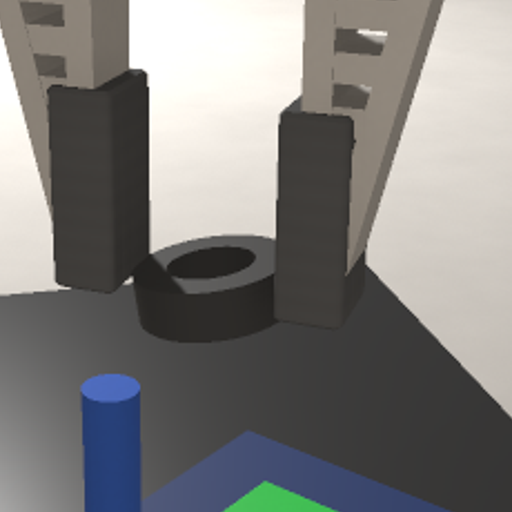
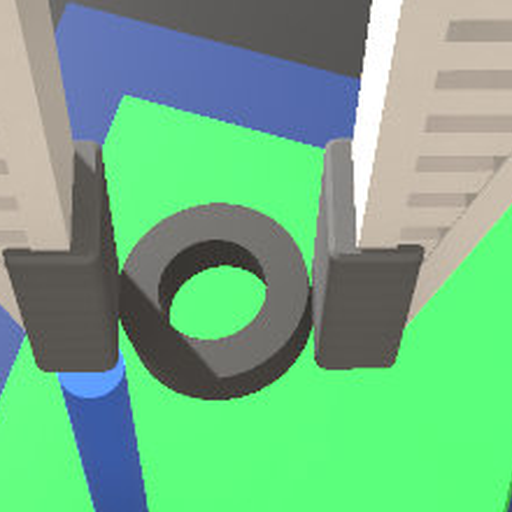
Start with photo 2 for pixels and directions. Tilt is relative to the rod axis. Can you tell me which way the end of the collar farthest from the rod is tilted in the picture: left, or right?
Left
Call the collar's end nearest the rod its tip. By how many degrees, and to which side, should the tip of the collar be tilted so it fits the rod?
9° to the left
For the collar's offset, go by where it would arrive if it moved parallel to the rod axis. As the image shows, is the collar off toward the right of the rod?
Yes
